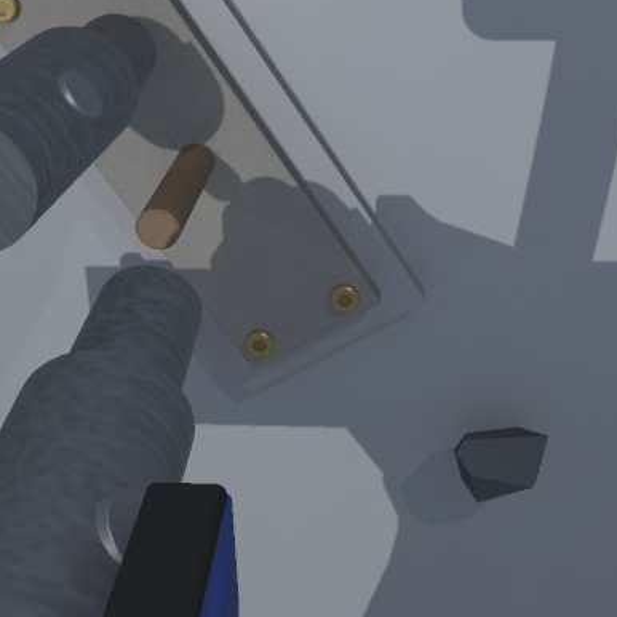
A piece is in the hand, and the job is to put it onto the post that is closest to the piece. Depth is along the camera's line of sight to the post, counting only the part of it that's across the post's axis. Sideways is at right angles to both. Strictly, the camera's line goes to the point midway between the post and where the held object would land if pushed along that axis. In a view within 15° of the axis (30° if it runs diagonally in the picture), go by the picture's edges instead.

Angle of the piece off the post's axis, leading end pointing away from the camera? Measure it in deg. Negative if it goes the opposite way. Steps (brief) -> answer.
If it were straight, the piece would be seen about 34° from end-on
It's seen about 35° from end-on
Its rear end leans 35 - 34 = 1° away from the camera, so its leading end points toward the camera
So: -1
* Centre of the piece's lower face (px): [150, 309]
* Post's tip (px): [156, 230]
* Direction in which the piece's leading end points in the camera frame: [-0.02, -0.39, 0.92]
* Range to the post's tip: 14.9 cm
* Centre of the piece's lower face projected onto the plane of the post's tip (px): [184, 241]
